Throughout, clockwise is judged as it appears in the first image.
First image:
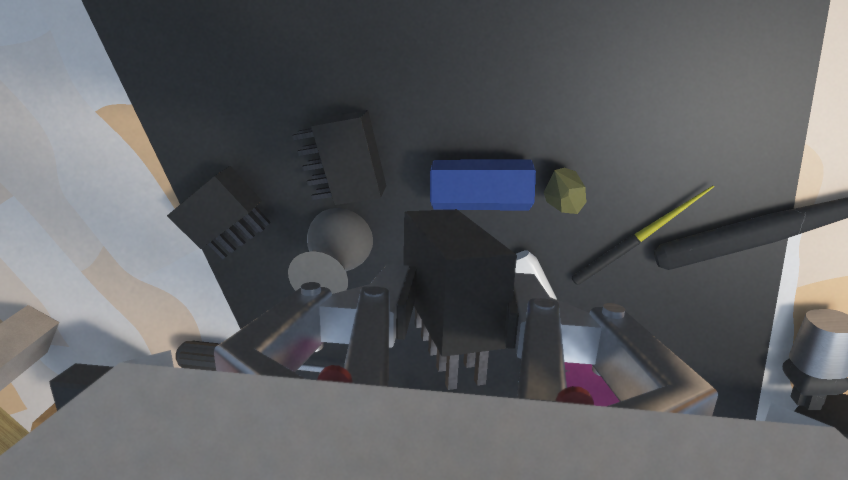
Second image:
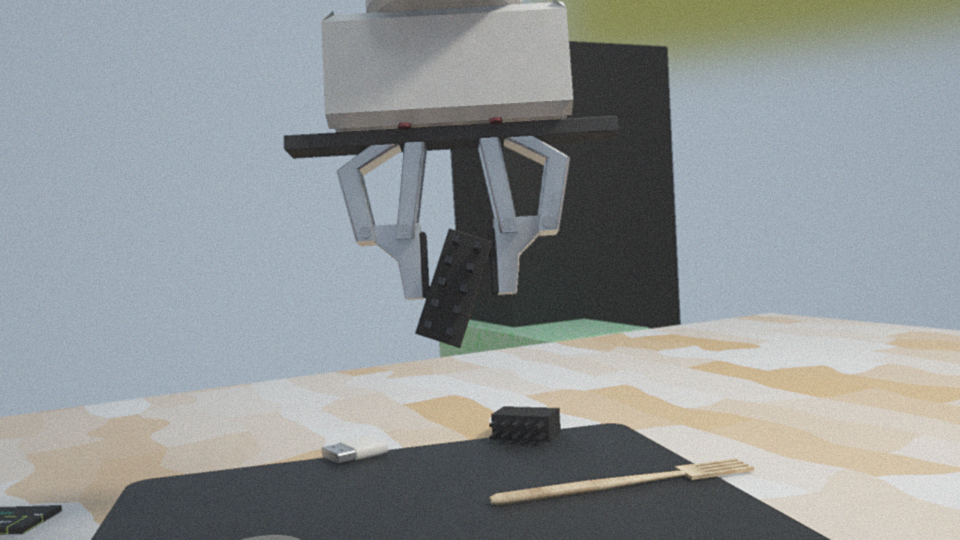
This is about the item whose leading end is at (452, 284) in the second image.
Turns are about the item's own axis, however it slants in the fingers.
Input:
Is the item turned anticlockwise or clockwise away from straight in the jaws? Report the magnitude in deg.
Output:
anticlockwise, 21.1 degrees

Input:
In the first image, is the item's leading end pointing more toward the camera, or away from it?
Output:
away

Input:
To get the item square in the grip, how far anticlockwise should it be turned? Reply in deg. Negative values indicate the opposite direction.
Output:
-21.1
